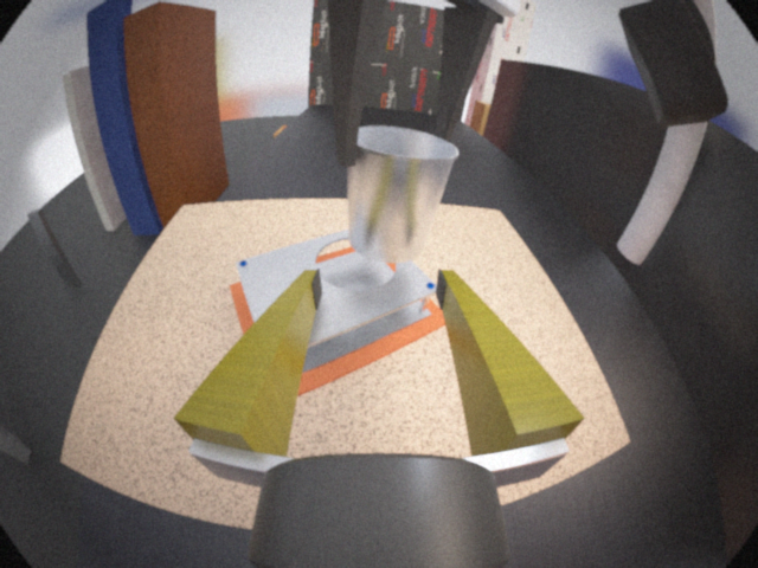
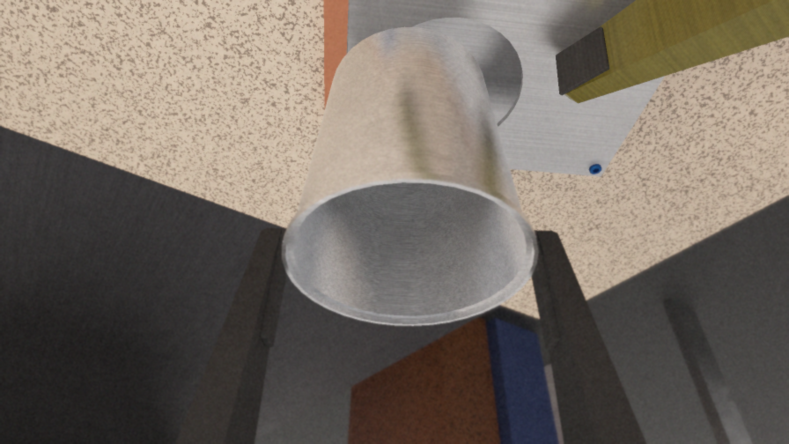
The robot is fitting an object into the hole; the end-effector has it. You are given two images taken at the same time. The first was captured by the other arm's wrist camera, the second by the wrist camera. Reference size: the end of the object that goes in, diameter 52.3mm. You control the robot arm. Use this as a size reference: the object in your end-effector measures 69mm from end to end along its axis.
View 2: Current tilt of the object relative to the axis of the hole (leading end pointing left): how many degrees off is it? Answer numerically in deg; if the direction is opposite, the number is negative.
0

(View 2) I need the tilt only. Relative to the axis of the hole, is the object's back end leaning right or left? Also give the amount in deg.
0°

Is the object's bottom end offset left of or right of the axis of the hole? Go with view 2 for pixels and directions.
Left

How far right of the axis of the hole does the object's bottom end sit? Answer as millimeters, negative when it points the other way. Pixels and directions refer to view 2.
-13.8

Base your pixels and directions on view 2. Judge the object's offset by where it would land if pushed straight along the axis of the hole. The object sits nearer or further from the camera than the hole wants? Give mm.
Nearer, 14.2 mm.

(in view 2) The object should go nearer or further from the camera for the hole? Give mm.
Further, 14.2 mm.
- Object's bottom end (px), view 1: [386, 238]
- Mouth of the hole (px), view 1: [355, 260]
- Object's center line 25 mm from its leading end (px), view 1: [391, 206]
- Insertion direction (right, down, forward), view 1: [-0.10, 0.70, 0.70]
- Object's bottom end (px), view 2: [408, 99]
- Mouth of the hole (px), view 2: [445, 90]
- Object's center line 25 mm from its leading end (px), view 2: [408, 148]
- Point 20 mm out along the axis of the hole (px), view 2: [448, 123]
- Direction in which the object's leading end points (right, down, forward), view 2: [0.02, -0.77, 0.63]
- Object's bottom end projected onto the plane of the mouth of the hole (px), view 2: [407, 61]
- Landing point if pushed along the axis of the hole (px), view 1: [382, 263]
